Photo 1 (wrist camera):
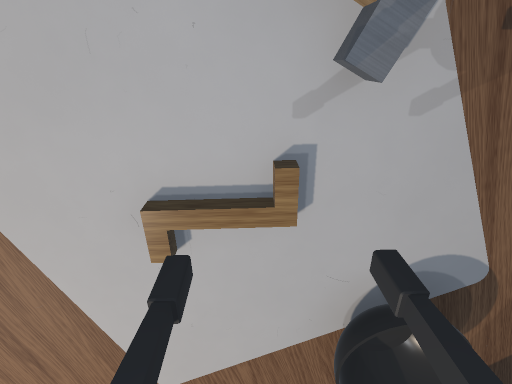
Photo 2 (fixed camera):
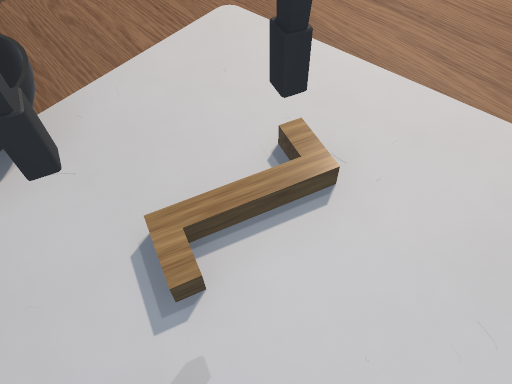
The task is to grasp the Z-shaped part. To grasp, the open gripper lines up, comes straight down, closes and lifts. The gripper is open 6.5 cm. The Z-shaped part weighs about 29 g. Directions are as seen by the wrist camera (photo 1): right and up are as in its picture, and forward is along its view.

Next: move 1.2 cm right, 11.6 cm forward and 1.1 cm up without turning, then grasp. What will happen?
A finger hits the Z-shaped part on the way in.

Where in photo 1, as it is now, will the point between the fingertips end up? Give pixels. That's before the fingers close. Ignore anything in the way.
(284, 211)

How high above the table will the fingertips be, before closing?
0.5 cm

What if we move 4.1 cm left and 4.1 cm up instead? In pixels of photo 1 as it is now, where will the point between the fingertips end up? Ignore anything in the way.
(169, 151)

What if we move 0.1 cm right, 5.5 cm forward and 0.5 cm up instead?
(274, 229)

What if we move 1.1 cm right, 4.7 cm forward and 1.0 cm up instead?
(294, 222)

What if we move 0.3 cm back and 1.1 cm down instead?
(282, 295)

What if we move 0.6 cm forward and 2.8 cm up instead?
(280, 186)

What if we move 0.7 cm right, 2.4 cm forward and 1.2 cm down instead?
(293, 276)

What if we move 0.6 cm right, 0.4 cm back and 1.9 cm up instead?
(301, 212)

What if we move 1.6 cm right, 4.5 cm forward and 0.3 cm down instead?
(303, 247)
